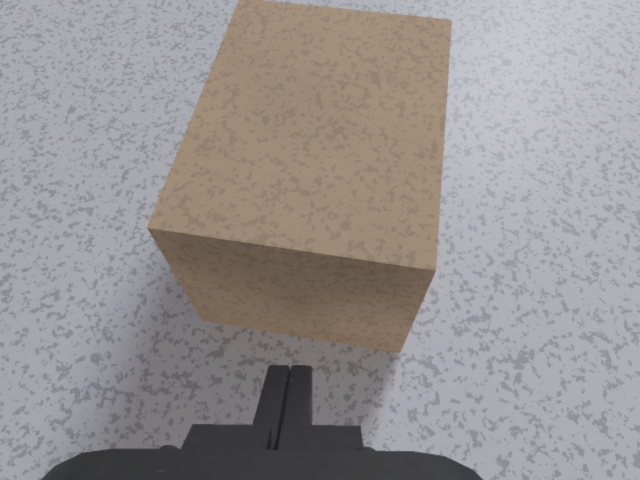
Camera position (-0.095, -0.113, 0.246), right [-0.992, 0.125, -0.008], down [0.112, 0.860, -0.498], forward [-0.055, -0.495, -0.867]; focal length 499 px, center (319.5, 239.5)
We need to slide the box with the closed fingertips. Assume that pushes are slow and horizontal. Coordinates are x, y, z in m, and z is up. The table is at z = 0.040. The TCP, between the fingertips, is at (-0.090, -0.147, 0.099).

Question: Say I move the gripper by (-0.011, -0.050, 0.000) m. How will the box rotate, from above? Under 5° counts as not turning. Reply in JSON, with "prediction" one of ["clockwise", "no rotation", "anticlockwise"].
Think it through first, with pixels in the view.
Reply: The push goes from (290, 393) to (310, 240).
In the view, it goes mostly up.
The center of mass is at (320, 177). Projected to the push's height, it's at (320, 145).
The push's line passes through the center of mass.
Pushing up, through the center of mass, slides it with almost no turn.
Answer: {"prediction": "no rotation"}
